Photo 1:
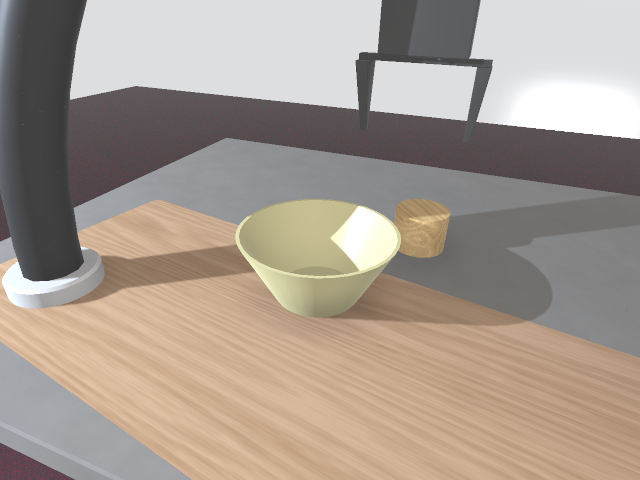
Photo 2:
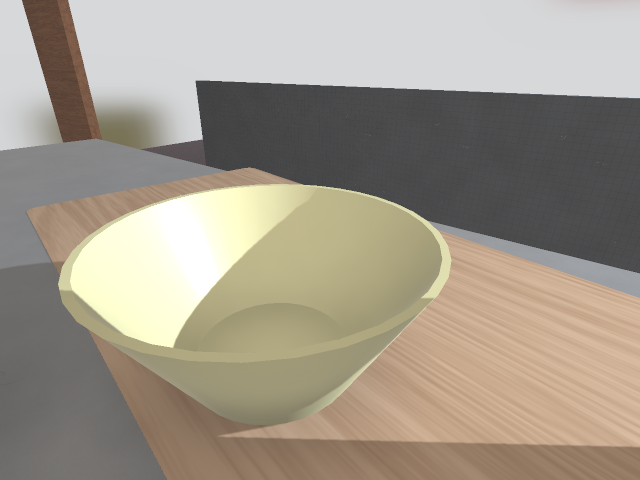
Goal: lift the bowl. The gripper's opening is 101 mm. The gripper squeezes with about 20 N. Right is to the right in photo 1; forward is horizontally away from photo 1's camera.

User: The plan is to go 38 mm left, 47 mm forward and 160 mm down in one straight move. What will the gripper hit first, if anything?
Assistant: The cylinder
